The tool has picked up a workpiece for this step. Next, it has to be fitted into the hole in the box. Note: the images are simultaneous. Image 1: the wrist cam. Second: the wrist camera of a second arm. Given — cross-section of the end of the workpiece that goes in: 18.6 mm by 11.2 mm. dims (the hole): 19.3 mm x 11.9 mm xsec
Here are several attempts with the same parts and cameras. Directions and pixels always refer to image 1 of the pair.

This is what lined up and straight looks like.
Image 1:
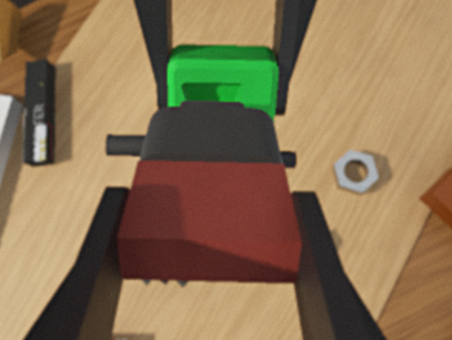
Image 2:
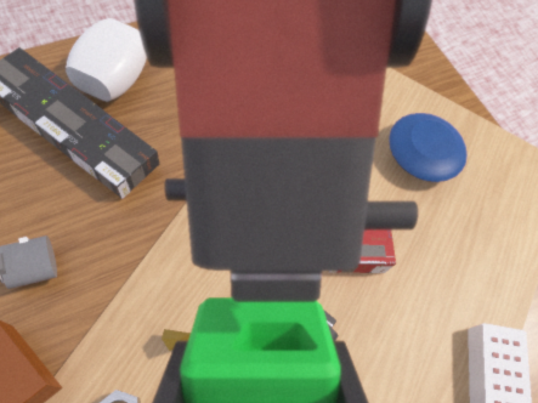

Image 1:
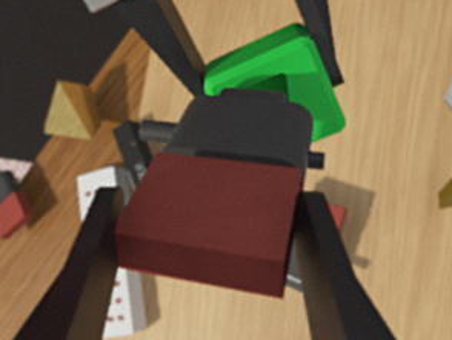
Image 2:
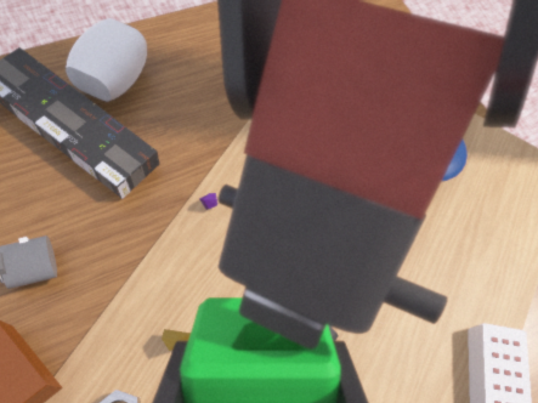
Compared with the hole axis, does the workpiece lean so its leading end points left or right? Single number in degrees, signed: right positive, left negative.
16
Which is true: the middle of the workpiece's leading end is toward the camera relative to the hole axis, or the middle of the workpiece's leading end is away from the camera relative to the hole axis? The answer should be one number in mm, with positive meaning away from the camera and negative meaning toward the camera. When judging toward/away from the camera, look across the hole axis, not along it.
-1.5
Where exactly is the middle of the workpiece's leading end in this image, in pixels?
[254, 105]
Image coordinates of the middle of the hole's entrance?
[261, 101]
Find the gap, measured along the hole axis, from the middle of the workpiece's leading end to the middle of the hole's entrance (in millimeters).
5.0 mm

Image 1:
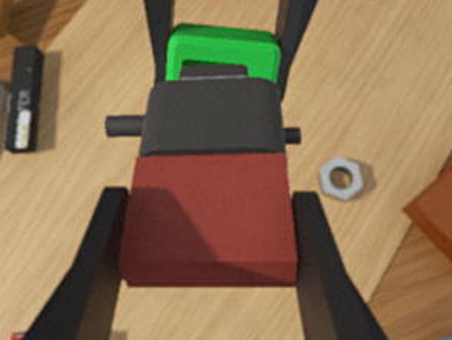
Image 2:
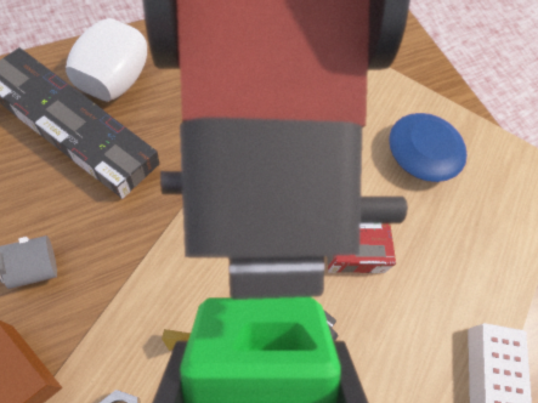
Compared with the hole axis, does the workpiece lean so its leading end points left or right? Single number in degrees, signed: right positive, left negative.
1
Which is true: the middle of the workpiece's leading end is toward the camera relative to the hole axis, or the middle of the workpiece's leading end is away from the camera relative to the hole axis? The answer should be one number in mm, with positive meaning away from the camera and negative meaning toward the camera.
-5.5
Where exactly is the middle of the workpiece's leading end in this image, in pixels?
[214, 80]
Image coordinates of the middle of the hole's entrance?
[211, 79]
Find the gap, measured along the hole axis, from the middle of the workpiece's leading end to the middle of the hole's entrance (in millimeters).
13.8 mm

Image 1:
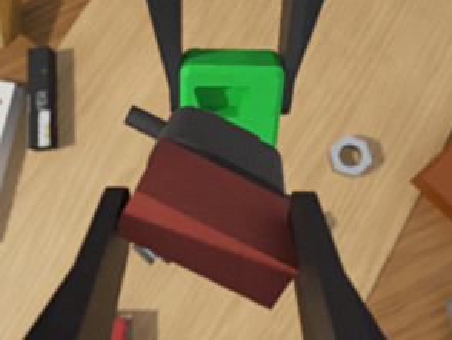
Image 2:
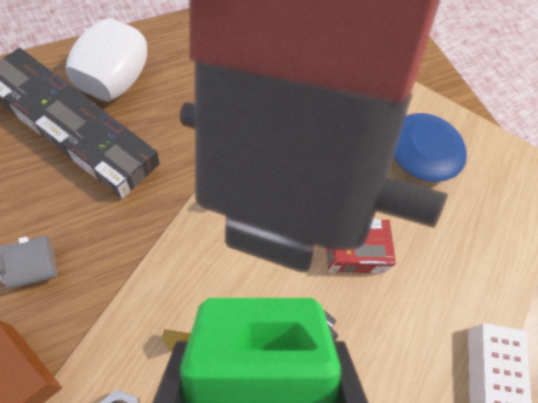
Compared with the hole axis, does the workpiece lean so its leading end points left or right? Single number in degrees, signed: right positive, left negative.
5
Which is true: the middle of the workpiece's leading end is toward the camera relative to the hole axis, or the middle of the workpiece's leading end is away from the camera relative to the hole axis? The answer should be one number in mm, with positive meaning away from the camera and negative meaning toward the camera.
-0.2
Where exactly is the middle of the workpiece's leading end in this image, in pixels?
[224, 137]
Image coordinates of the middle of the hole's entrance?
[222, 102]
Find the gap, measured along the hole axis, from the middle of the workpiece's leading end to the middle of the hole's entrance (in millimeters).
21.8 mm
